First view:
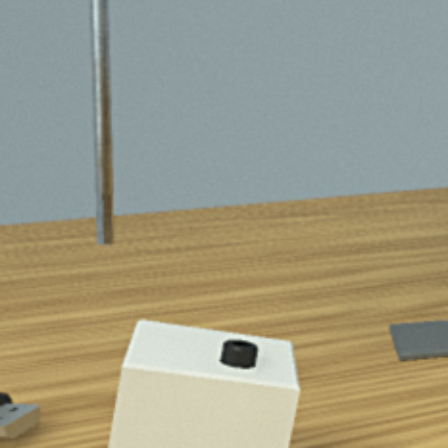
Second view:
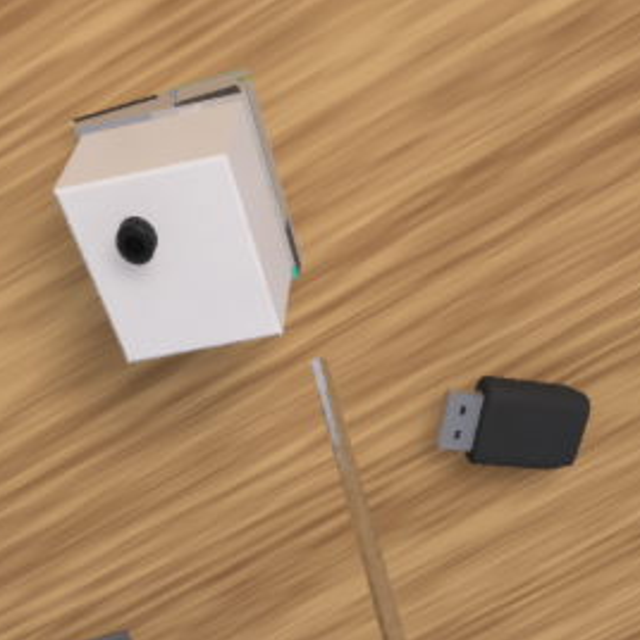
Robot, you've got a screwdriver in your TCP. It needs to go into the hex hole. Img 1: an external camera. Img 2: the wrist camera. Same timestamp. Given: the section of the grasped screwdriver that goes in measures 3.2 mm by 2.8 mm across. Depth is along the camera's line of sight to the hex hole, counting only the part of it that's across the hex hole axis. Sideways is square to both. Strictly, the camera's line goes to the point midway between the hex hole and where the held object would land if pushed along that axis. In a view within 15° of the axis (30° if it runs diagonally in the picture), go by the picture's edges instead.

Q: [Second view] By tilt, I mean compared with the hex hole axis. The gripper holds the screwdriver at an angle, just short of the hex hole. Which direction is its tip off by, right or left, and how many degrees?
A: Left, 11.5 degrees
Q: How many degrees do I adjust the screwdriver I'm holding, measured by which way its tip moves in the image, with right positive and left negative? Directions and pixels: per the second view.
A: 11.5°
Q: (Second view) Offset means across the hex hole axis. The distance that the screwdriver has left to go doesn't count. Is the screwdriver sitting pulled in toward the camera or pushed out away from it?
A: Pushed out away from the camera, 3.5 mm.
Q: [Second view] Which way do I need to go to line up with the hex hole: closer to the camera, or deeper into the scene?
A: Closer to the camera.
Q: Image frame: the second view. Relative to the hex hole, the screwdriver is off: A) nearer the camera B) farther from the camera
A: B
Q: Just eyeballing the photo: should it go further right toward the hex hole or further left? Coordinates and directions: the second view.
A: It should go further left.
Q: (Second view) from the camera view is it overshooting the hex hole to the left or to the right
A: to the right
